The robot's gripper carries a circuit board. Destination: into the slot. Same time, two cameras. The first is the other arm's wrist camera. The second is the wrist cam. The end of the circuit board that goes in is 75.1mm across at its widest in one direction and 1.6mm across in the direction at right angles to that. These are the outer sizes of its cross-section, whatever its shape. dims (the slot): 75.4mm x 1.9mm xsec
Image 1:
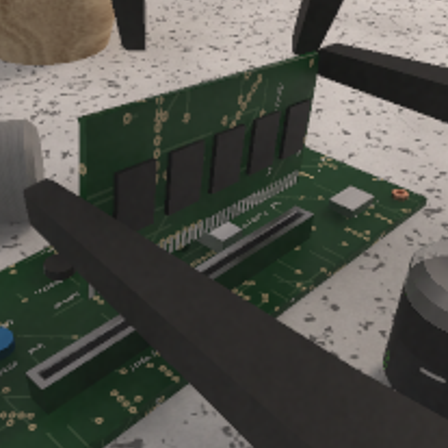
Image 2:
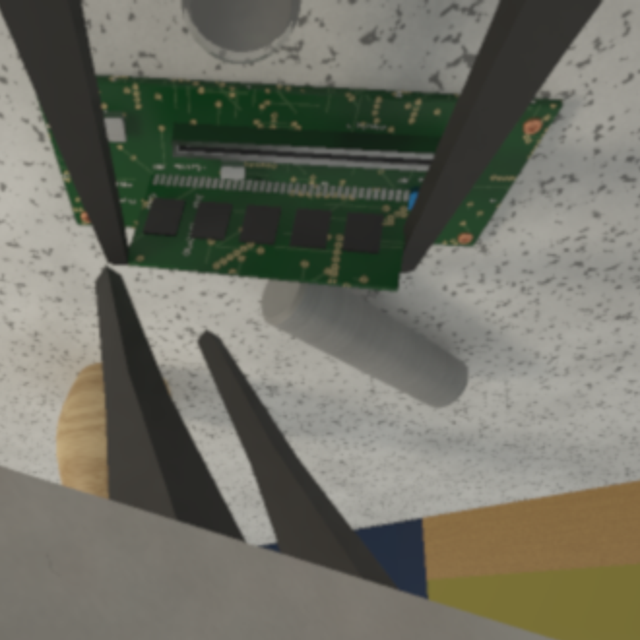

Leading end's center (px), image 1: x=209, y=229
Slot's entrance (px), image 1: x=190, y=282
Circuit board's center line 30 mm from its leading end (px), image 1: x=224, y=90
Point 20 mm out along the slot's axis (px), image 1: x=191, y=201
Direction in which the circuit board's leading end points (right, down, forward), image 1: [-0.07, 0.86, 0.51]
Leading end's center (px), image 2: x=275, y=183
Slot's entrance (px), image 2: x=309, y=156
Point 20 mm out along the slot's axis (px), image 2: x=309, y=210
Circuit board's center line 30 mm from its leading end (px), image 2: x=257, y=269
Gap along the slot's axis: 7 mm
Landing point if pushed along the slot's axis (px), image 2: x=276, y=164
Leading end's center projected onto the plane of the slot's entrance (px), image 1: x=208, y=256

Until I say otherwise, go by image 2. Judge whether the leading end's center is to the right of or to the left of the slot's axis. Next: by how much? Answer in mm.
Left, 9 mm

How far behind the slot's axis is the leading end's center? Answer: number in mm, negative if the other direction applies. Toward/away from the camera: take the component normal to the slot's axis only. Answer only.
2

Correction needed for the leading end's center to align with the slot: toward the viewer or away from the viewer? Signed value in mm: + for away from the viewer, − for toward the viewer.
-2

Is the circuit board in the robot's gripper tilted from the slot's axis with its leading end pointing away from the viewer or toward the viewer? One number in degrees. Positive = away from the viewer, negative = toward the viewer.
-1

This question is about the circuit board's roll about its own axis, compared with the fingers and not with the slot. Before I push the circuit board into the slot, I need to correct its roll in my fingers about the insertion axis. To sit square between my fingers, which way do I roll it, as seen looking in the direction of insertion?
Clockwise

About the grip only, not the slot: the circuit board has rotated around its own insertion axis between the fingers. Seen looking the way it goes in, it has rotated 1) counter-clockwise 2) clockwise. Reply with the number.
1

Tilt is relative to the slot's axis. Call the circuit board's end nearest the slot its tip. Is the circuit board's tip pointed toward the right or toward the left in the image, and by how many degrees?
Toward the right, 8°

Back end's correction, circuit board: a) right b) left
a

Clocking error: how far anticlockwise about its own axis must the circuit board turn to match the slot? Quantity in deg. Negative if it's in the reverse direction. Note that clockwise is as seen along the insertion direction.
-7

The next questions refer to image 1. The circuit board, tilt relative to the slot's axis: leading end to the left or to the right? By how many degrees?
Left, 4 degrees

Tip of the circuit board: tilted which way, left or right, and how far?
4° to the left
